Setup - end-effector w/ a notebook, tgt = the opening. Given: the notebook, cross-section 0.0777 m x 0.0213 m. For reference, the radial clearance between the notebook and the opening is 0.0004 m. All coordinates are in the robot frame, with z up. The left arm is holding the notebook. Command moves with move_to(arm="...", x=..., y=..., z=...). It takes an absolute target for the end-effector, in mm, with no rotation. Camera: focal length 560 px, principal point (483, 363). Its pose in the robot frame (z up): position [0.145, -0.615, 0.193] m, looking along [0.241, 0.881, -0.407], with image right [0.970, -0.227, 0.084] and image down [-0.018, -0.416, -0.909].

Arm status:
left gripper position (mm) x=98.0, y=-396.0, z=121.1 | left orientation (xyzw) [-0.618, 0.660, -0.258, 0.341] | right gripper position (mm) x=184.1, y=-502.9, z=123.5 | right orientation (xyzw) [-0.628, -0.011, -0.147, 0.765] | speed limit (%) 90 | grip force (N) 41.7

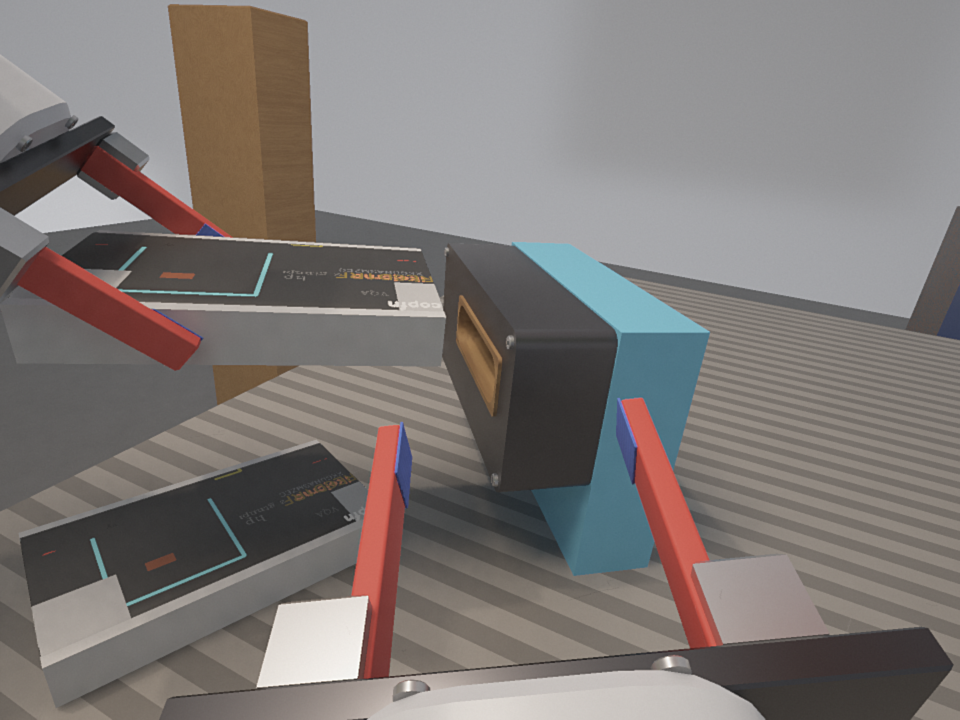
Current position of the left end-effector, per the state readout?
x=98.0, y=-396.0, z=121.1
